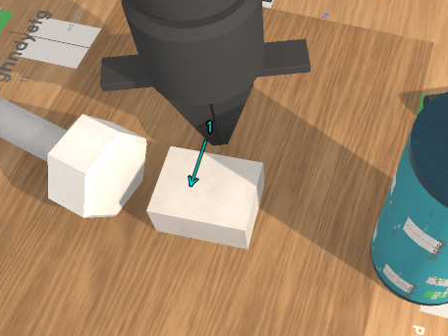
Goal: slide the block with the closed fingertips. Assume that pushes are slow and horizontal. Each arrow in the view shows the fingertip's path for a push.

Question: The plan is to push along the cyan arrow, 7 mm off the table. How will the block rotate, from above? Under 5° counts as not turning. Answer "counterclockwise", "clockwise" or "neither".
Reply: counterclockwise
